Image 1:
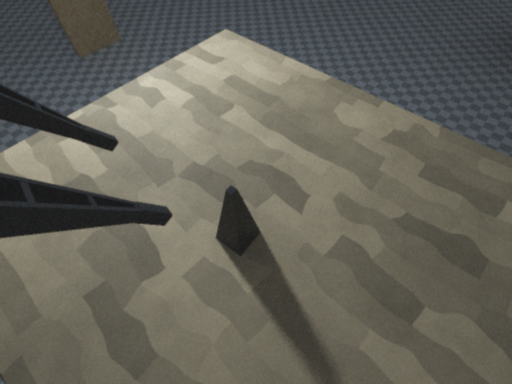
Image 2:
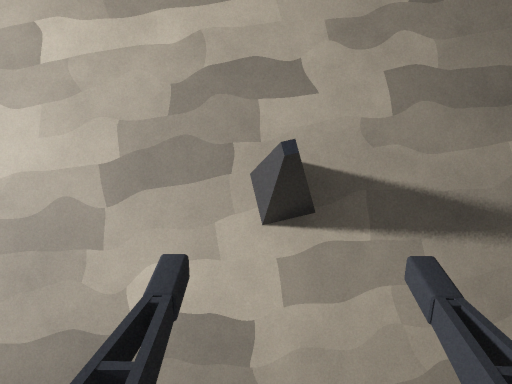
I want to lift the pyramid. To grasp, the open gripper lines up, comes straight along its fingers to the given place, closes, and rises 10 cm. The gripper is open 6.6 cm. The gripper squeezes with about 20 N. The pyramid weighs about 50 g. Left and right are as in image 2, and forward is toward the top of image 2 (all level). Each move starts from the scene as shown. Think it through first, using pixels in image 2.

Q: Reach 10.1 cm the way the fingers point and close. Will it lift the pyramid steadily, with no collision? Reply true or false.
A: Open fingertips: [220, 167] and [347, 168]
Their height above the table: 8.1 cm
Way in: clear.
The fingers overlap it by 0.3 cm from their tips.
They meet a corner or a slope.
That's too steep for friction to hold.
Answer: false

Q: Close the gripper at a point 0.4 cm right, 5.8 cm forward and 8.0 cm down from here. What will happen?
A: Open fingertips: [227, 166] and [355, 167]
Their height above the table: 8.4 cm
Way in: clear.
The fingers overlap it by 0.1 cm from their tips.
They meet a corner or a slope.
That's too steep for friction to hold.
Answer: It slips out as the fingers close.
